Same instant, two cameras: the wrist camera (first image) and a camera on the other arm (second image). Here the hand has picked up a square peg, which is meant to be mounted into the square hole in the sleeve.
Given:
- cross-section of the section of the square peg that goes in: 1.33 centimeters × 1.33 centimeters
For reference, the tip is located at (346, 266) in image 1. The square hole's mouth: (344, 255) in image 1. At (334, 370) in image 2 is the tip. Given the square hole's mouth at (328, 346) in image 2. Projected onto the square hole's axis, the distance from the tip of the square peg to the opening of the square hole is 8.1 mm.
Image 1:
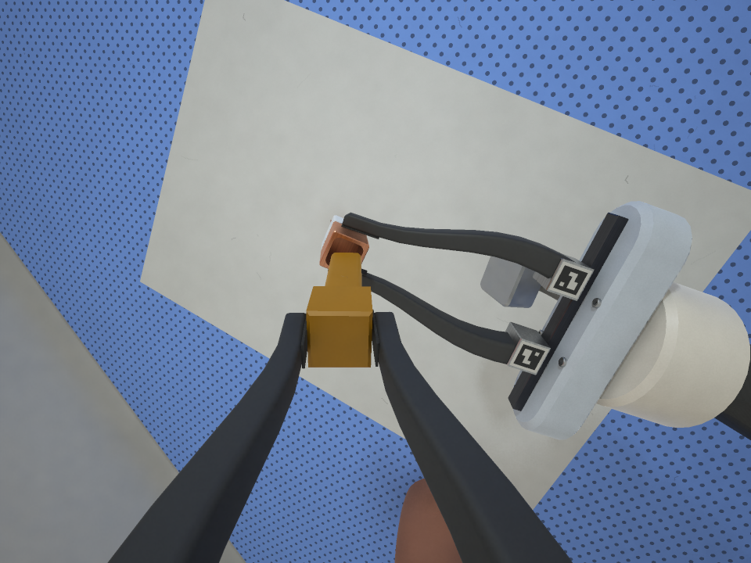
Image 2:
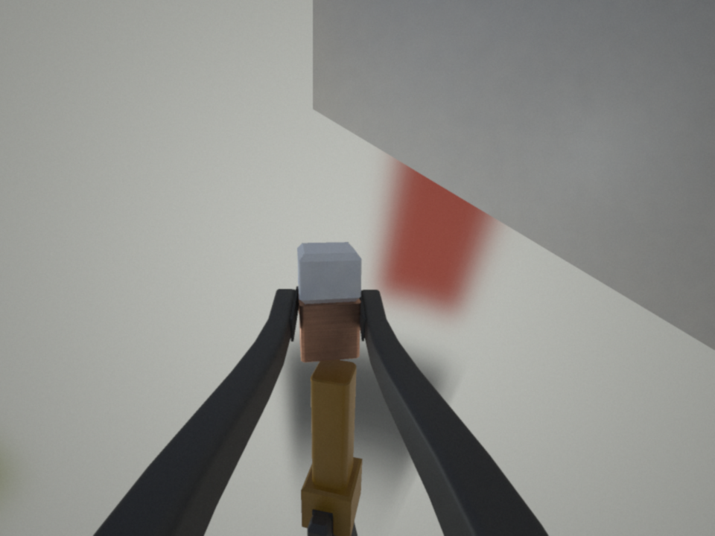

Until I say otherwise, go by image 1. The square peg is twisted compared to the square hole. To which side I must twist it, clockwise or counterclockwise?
Clockwise
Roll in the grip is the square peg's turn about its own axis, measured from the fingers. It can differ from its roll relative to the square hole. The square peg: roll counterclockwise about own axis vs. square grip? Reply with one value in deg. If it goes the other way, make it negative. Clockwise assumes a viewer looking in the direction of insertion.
0
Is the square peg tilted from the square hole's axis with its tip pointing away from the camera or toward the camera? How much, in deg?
Away, 1 degree
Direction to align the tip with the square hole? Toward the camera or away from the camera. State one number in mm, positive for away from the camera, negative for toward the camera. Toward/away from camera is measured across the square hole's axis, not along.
-2.4
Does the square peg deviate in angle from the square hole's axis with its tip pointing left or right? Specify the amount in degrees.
Right, 3 degrees
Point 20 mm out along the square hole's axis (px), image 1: (345, 271)
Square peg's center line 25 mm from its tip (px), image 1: (344, 287)
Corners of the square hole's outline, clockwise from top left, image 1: (335, 235), (365, 247), (352, 274), (323, 263)
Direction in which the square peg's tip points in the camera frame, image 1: [-0.05, -0.36, 0.93]
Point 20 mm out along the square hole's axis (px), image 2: (328, 398)
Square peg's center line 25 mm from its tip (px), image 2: (333, 429)
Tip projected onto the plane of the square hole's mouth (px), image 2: (334, 348)
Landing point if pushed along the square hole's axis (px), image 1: (345, 260)
